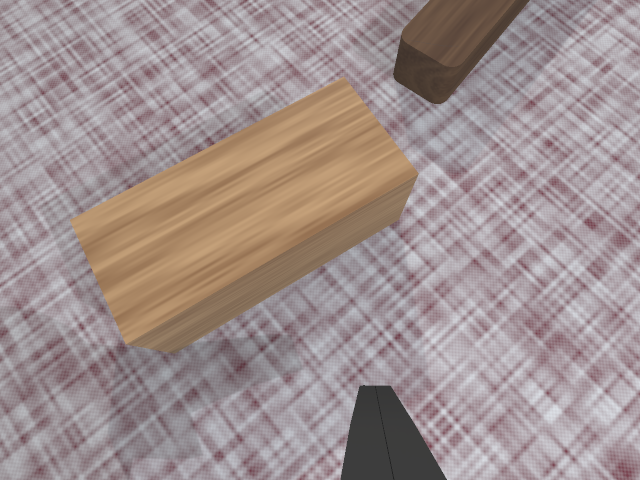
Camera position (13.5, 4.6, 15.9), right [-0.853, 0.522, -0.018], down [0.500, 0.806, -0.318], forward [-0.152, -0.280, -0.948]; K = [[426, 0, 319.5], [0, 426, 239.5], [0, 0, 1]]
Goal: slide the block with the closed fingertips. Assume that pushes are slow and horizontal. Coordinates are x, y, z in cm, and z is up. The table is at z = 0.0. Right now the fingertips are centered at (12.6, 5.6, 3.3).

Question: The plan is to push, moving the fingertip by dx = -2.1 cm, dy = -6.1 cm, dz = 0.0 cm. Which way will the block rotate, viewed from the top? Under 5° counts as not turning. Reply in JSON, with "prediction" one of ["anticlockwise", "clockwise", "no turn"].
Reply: {"prediction": "anticlockwise"}
